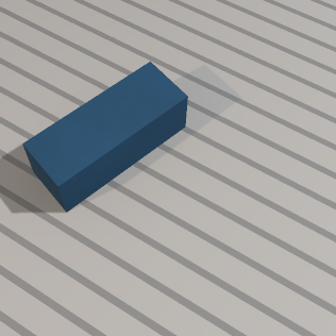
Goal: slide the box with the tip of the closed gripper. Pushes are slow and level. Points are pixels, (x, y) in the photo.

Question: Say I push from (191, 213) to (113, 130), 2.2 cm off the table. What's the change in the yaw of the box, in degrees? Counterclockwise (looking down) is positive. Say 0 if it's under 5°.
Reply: 0
